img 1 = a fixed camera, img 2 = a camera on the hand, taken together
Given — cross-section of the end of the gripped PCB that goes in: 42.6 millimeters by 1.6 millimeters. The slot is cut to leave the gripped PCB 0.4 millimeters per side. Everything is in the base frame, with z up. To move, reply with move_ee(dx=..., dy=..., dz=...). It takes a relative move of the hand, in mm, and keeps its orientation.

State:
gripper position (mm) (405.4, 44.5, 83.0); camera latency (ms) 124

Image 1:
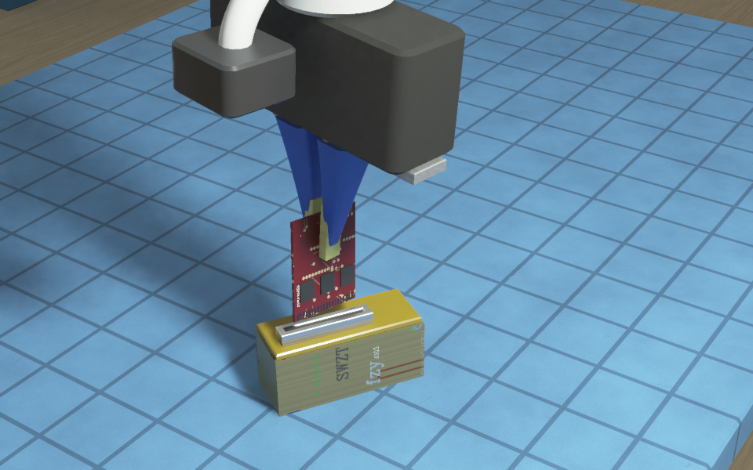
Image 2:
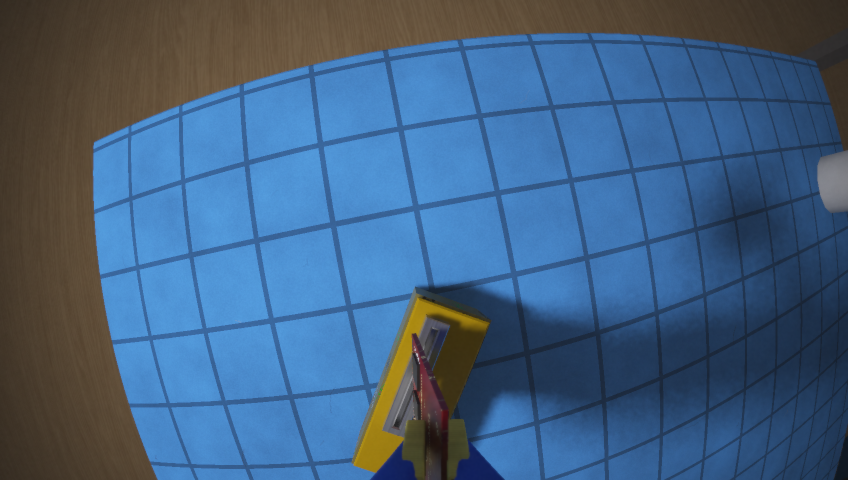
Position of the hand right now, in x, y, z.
(405.4, 44.5, 83.0)
